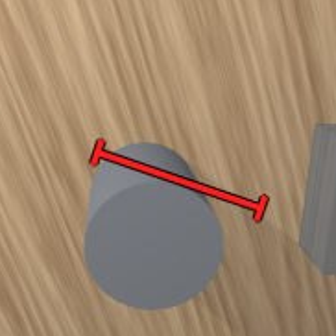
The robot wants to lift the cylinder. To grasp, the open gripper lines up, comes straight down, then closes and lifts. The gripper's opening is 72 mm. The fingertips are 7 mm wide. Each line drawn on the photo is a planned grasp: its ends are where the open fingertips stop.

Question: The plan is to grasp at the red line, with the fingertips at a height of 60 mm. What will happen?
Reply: It slips out as the fingers close.
